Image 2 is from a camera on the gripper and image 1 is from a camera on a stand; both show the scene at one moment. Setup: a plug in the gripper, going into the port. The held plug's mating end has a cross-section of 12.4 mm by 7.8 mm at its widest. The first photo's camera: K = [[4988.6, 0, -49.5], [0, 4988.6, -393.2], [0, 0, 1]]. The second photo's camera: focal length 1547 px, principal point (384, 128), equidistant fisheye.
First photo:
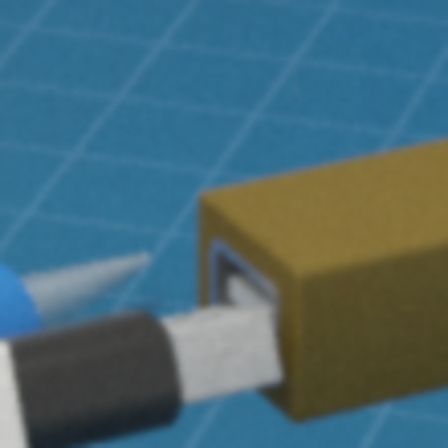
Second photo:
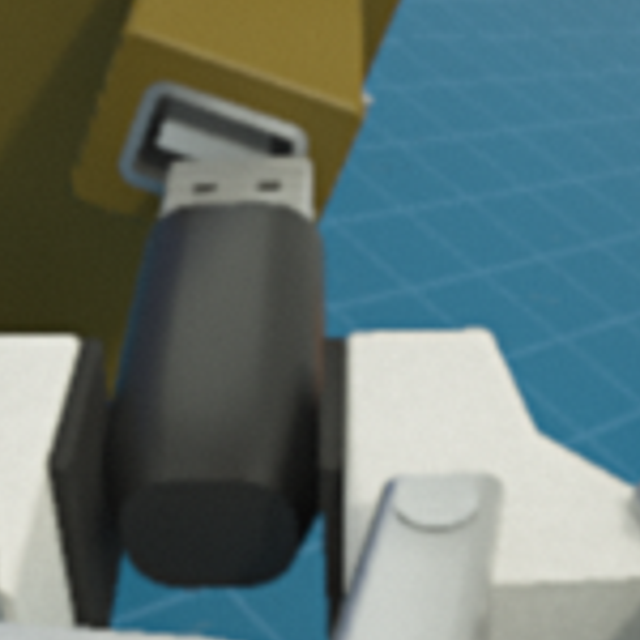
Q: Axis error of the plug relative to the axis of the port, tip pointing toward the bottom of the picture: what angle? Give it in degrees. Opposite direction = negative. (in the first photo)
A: 0
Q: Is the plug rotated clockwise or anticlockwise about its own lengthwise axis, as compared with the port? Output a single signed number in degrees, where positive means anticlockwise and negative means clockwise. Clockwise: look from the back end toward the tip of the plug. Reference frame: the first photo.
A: 23
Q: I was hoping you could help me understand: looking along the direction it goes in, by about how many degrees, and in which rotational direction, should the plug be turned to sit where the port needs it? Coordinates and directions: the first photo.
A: 23° clockwise
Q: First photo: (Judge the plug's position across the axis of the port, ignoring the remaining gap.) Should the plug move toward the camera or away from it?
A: away
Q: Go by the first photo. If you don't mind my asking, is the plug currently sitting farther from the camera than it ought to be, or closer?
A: closer
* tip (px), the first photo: (250, 343)
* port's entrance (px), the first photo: (244, 307)
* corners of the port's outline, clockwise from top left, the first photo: (216, 246), (274, 295), (274, 368), (216, 318)
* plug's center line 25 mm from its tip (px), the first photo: (36, 394)
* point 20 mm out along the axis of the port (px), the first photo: (74, 346)
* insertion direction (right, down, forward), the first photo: [0.91, -0.15, 0.40]
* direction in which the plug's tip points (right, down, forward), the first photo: [0.90, -0.15, 0.41]
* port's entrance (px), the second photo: (213, 156)
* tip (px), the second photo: (242, 197)
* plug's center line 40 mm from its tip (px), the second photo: (214, 473)
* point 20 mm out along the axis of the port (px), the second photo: (193, 268)
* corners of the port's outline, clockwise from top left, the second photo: (159, 91), (298, 140), (265, 218), (129, 171)
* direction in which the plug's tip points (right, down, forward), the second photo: [-0.03, -0.42, 0.91]
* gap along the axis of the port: 1 mm
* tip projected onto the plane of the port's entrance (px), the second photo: (243, 190)
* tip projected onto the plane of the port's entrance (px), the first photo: (261, 341)
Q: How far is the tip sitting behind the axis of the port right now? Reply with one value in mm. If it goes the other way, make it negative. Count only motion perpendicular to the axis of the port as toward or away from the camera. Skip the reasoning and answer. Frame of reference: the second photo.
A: 3
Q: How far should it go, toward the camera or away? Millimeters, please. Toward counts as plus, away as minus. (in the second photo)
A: +3 mm
